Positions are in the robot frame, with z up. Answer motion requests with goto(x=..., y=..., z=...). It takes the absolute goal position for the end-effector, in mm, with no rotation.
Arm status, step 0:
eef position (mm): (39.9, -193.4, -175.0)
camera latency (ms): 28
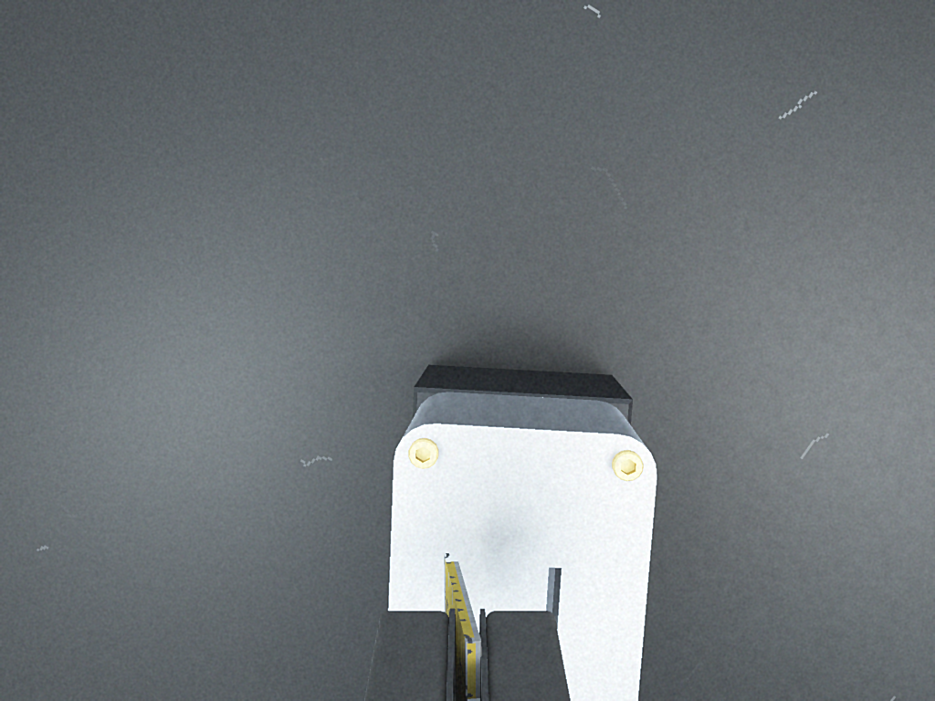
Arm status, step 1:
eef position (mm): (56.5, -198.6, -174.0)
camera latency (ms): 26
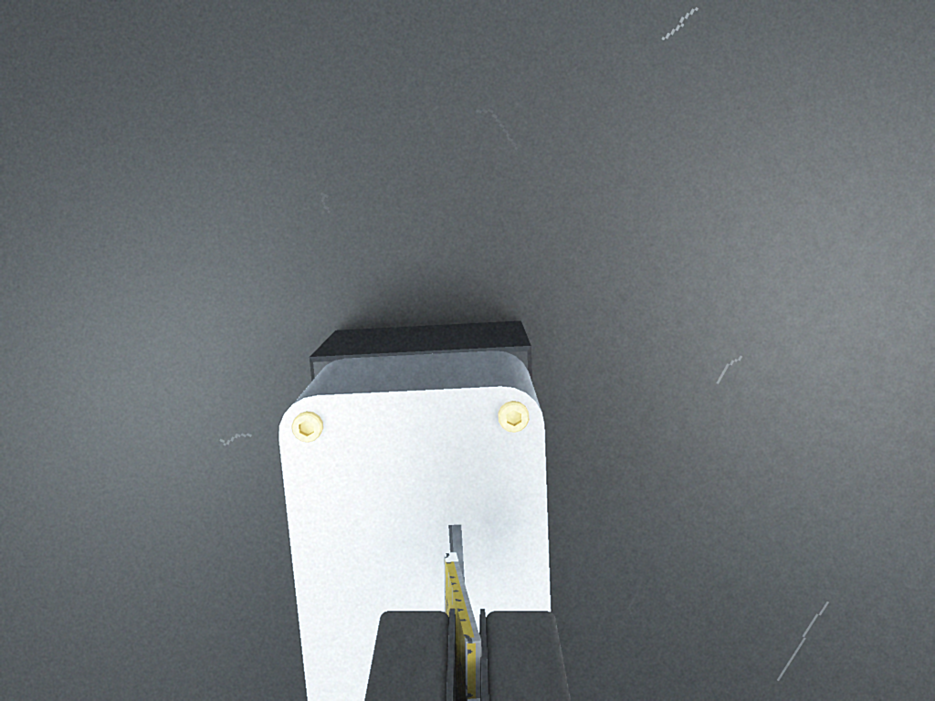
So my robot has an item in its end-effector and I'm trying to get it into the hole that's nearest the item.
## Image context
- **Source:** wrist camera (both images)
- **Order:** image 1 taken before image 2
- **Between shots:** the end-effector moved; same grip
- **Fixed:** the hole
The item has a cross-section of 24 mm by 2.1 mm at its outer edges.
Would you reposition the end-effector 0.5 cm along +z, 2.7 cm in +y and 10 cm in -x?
goto(x=-43.5, y=-171.6, z=-169.0)

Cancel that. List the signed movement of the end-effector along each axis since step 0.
(16.6, -5.2, 1.0)

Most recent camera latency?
26 ms
